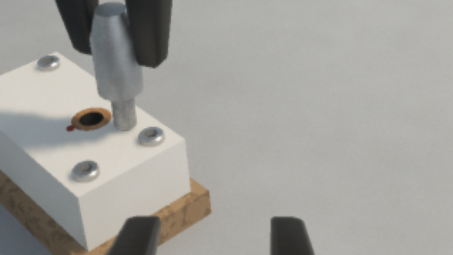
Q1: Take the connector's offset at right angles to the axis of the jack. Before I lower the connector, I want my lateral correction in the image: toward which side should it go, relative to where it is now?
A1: The left.
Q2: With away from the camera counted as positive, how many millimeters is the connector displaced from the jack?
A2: -6 mm
